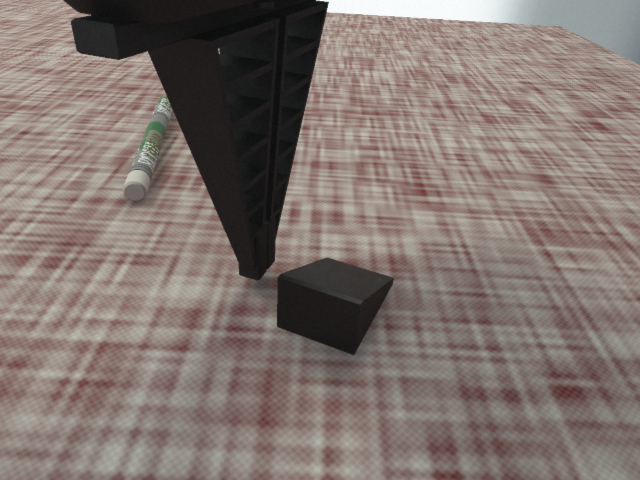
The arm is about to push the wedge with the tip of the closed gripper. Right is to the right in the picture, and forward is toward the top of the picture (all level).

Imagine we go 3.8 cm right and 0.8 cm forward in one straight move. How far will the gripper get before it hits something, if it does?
About 1.8 cm
